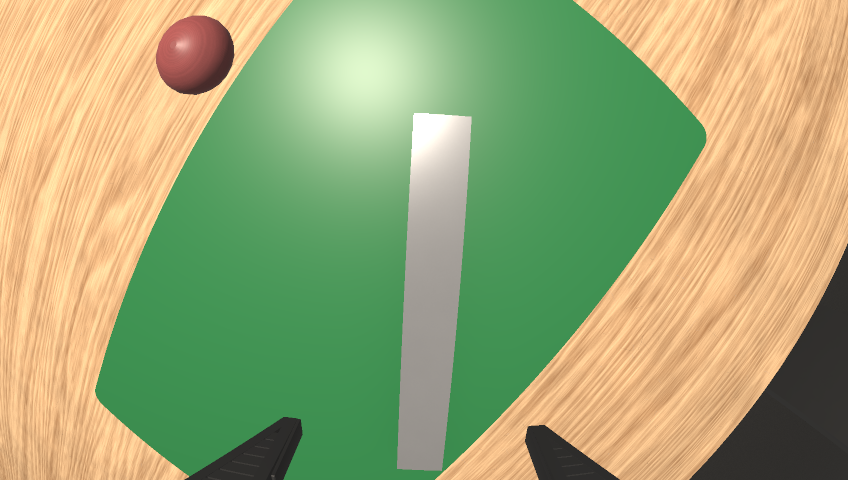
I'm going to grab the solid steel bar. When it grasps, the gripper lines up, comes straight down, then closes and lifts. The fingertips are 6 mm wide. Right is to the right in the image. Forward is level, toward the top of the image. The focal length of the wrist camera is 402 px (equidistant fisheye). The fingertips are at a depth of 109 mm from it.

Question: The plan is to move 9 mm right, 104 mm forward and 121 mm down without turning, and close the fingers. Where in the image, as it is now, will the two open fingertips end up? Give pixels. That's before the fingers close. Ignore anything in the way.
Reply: [372, 118] and [496, 123]

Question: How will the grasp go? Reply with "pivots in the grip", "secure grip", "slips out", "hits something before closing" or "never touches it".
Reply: pivots in the grip

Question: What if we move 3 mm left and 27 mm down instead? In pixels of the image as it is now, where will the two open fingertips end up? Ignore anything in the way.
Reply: [312, 383] and [500, 390]

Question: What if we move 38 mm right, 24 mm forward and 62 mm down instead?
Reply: [426, 293] and [580, 295]

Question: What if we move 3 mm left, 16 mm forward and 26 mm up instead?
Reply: [253, 432] and [546, 444]

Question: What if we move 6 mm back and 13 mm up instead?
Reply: [293, 468] and [533, 475]

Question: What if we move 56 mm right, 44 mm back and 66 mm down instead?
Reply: [461, 422] and [590, 415]

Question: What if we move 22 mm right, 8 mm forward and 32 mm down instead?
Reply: [382, 360] and [565, 361]
